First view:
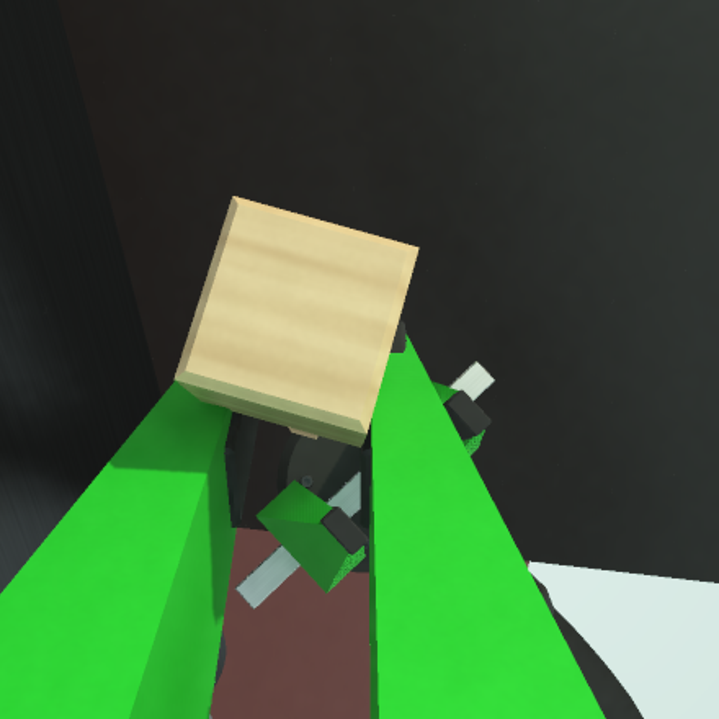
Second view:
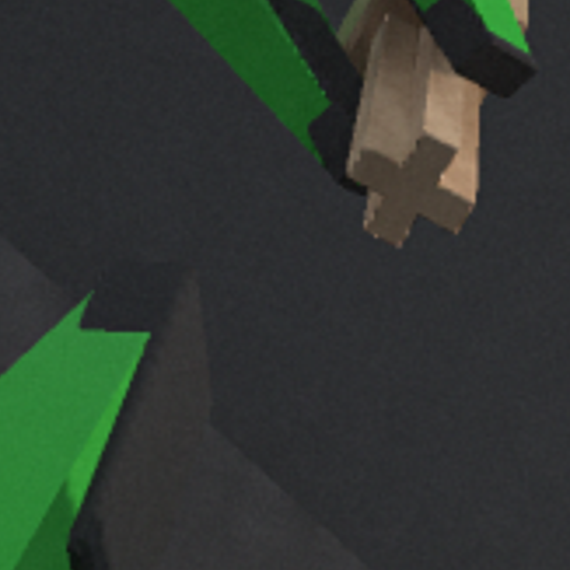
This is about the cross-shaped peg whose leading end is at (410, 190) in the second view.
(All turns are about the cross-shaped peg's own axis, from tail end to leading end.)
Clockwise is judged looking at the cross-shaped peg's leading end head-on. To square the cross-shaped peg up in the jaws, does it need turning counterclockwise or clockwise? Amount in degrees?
clockwise, 15 degrees
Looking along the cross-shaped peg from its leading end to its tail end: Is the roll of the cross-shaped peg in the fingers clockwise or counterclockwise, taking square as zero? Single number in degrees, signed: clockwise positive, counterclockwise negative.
-15
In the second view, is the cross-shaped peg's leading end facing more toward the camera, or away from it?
toward
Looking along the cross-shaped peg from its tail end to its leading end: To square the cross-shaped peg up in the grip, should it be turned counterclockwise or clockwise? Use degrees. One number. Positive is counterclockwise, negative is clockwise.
+15
